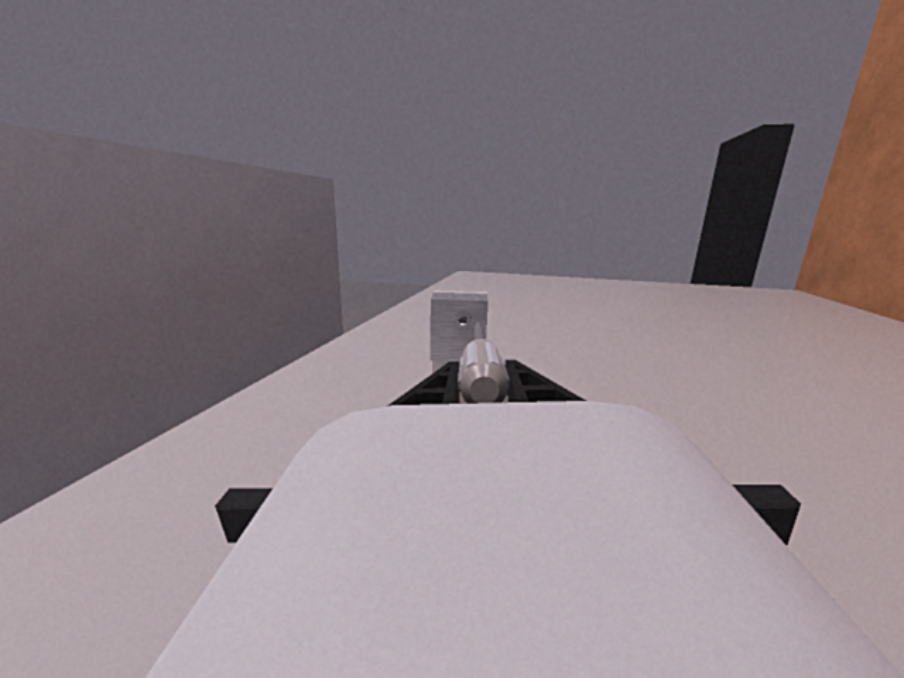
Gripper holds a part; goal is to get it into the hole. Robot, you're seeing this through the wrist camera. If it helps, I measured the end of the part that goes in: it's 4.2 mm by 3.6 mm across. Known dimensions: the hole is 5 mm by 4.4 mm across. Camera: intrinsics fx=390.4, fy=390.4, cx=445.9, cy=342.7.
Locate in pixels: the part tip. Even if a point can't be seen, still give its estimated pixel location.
[477, 325]
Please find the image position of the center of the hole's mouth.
[463, 320]
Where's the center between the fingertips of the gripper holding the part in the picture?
[482, 369]
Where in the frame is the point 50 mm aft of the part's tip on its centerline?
[479, 342]
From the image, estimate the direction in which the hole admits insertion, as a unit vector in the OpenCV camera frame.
[0.06, -0.31, 0.95]
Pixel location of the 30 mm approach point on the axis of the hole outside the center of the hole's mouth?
[461, 334]
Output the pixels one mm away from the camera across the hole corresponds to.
1.6
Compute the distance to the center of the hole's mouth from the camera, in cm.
24.1 cm
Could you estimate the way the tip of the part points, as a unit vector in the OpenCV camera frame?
[0.06, -0.20, 0.98]
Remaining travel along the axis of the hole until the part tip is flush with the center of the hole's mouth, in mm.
Can't tell exactly from nearly end-on: roughly 0 to 17 mm. A side view would help.
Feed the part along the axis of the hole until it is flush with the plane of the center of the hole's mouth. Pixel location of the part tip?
[477, 324]
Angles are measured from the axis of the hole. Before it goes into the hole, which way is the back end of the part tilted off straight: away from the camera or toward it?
The back end is tilted 7° toward the camera.
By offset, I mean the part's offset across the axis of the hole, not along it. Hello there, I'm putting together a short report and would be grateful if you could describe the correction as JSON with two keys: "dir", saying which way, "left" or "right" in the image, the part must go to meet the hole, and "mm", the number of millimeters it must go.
{"dir": "left", "mm": 9.0}
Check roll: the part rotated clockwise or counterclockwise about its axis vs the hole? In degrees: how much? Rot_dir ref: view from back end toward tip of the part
Can't tell exactly from this view: somewhere between 18° clockwise and 32° counterclockwise. I'd look again from closer, or from another side.
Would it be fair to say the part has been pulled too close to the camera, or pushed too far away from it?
pushed
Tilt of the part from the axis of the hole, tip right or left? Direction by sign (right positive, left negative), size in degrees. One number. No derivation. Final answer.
0
